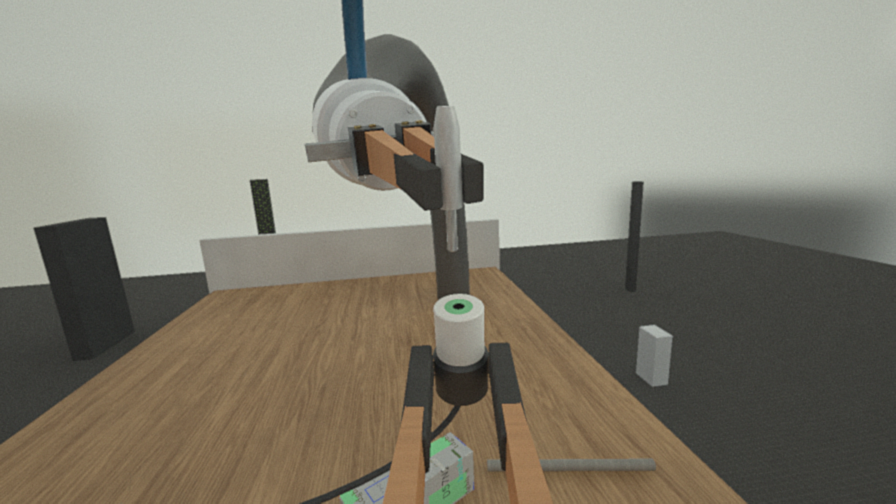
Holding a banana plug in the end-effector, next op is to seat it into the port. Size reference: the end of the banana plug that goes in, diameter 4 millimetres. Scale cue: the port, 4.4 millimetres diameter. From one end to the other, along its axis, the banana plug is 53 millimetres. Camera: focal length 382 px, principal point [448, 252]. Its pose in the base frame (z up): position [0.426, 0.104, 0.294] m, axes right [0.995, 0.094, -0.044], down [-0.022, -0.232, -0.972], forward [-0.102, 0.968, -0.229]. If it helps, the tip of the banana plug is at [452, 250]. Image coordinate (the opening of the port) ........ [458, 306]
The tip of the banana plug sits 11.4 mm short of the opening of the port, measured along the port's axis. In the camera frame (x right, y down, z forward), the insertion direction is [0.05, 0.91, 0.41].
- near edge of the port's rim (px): [458, 309]
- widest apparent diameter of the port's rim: 12 px
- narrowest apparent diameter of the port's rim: 7 px
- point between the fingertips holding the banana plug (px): [453, 186]
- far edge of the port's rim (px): [458, 303]
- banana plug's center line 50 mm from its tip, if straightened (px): [446, 117]
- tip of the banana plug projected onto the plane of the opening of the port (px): [453, 276]
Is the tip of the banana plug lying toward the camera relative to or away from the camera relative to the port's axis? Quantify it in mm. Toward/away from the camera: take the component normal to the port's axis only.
away, 23.1 mm
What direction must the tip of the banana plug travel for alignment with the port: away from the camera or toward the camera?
toward
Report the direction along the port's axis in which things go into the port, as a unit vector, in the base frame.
[-0.02, 0.19, -0.98]
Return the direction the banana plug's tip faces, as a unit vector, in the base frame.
[-0.01, 0.17, -0.99]
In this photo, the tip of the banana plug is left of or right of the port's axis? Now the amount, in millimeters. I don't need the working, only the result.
left, 1.3 mm
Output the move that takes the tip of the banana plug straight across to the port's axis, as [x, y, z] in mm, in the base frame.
[3.3, -22.5, -4.4]
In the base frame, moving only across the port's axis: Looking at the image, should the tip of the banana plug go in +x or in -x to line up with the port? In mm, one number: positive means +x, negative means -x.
3.3
